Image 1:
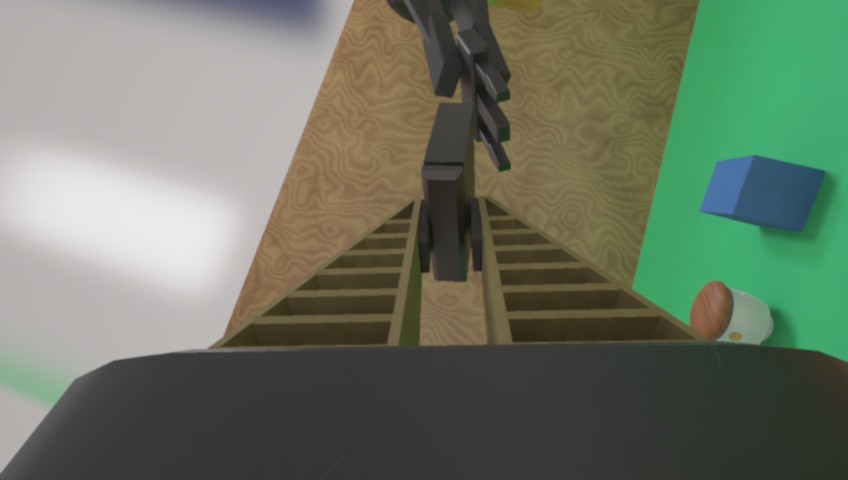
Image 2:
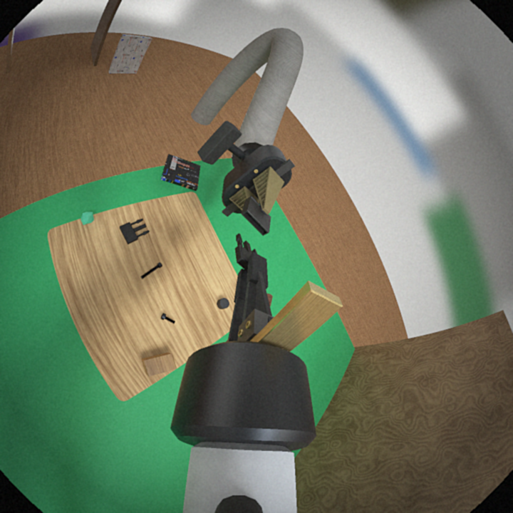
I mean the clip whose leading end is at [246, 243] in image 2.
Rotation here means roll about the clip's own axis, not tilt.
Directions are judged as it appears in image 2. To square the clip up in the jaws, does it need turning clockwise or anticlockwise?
anticlockwise
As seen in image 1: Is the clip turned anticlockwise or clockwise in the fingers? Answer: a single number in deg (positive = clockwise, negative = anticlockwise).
-20.9
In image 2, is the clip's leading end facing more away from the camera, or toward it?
away
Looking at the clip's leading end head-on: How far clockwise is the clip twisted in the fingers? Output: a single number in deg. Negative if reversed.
-20.9
